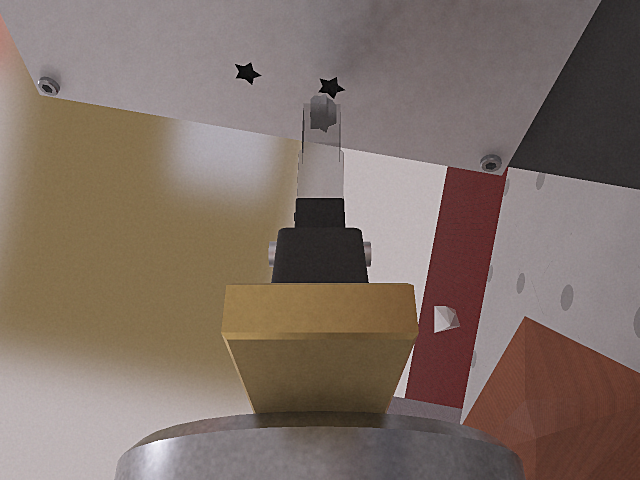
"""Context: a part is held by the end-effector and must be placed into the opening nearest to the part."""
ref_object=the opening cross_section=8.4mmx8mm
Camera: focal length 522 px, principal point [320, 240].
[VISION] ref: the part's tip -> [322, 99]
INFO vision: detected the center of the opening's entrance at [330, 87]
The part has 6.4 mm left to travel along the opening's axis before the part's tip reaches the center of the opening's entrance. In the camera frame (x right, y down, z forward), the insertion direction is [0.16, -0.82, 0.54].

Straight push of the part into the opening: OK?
No. Tilt the part's back end 9° left, pivoting on its tip. Twist it 4° clockwise, as seen from its back end. Shift the part 1.5 mm right and 0.6 mm away from the camera. Then push it straight in.
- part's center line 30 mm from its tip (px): [320, 185]
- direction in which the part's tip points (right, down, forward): [0.02, -0.86, 0.52]
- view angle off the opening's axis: 41°
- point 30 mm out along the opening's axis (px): [313, 164]
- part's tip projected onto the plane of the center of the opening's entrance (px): [326, 84]
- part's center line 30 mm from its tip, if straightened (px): [303, 180]
